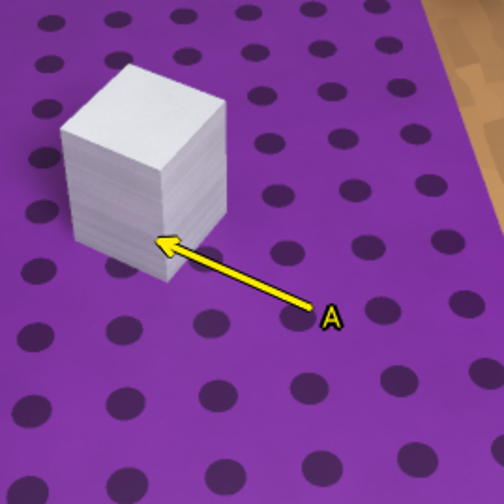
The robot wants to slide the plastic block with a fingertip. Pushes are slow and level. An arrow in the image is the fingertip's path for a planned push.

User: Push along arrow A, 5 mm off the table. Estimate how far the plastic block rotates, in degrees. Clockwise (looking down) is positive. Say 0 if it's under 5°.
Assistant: 24
